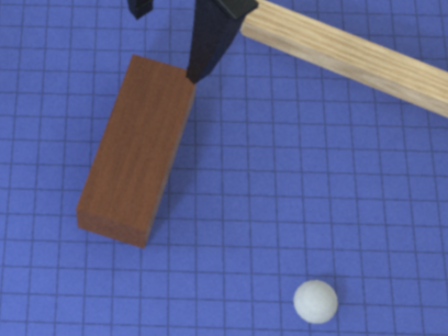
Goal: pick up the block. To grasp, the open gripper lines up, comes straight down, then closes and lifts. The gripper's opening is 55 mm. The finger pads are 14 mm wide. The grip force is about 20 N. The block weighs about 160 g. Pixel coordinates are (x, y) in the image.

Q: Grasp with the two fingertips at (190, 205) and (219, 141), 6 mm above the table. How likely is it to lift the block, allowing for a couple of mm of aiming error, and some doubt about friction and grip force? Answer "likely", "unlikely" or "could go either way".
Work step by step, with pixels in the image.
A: Way in: clear.
Between the pads: nothing. They close 15 mm to the side of it.
Answer: unlikely
